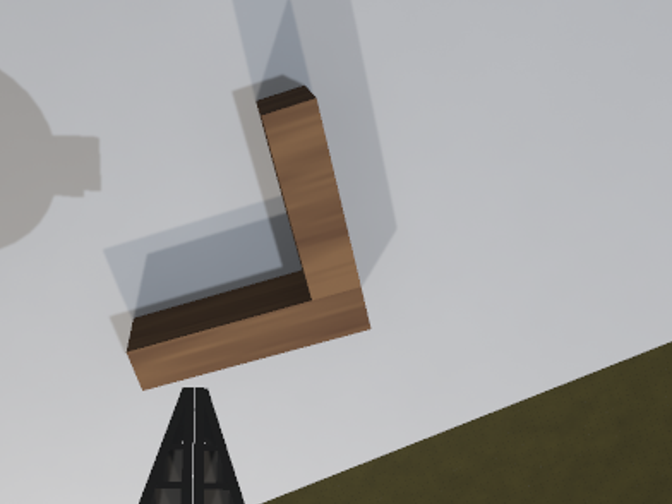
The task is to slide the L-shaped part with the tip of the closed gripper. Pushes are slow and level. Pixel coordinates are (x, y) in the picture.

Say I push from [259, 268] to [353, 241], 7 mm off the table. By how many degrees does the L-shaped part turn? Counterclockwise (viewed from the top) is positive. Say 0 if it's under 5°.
0
